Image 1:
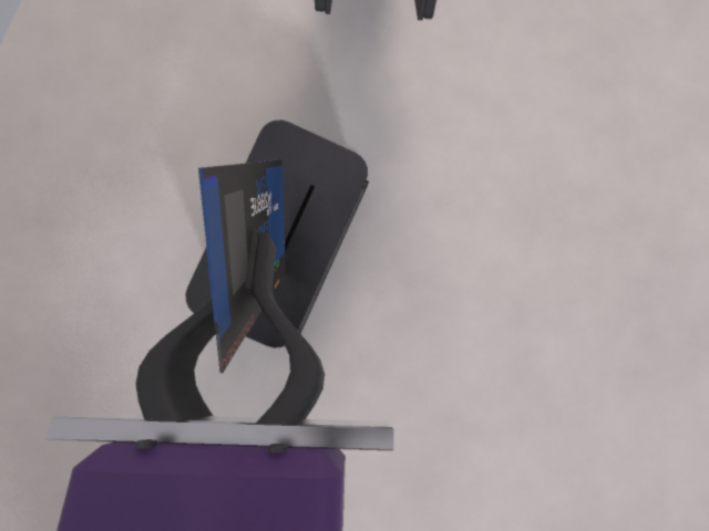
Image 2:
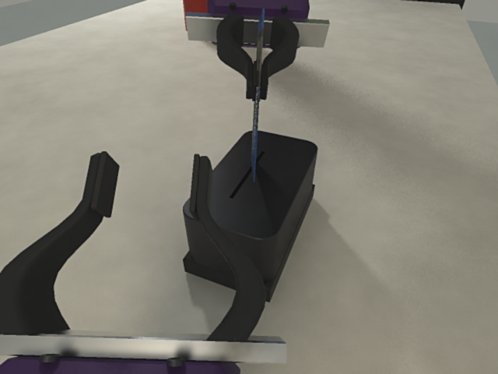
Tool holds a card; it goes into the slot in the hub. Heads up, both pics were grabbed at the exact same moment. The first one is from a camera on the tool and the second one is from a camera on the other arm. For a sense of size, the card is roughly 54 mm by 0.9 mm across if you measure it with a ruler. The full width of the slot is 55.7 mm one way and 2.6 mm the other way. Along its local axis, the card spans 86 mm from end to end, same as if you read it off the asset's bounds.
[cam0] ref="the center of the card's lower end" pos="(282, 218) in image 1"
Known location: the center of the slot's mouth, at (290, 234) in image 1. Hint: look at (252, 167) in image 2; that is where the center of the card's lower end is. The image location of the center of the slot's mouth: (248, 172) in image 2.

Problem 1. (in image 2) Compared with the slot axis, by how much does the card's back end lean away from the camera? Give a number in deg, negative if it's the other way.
19

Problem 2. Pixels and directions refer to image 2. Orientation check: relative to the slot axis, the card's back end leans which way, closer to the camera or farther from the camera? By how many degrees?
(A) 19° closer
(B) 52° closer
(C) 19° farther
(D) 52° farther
C

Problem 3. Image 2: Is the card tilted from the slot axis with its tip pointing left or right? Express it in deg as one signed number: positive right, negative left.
-2

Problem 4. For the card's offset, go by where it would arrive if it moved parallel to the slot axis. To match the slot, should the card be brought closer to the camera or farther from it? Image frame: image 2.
Farther

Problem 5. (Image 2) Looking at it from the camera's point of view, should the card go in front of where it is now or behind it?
behind

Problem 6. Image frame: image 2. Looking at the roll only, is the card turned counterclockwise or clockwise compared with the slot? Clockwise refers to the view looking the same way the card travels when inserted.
Counterclockwise

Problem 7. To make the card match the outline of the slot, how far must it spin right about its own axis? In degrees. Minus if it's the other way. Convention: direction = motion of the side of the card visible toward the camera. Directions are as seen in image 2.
-23

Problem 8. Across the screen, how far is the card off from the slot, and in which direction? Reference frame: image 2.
2.6 mm to the right

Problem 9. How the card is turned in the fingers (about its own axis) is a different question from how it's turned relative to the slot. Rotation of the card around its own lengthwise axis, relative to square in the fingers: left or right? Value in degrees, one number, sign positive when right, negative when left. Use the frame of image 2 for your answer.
0
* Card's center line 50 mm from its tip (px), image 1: (253, 244)
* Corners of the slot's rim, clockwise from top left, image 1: (310, 184), (315, 186), (269, 286), (264, 283)
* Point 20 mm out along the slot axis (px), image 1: (284, 229)
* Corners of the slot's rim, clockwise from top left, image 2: (261, 151), (265, 152), (232, 198), (228, 197)
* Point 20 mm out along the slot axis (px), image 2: (248, 147)
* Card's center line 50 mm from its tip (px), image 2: (257, 85)
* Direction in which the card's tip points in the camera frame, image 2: [-0.05, 0.94, 0.34]
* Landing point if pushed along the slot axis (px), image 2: (252, 179)
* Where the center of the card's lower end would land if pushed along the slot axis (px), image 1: (285, 220)
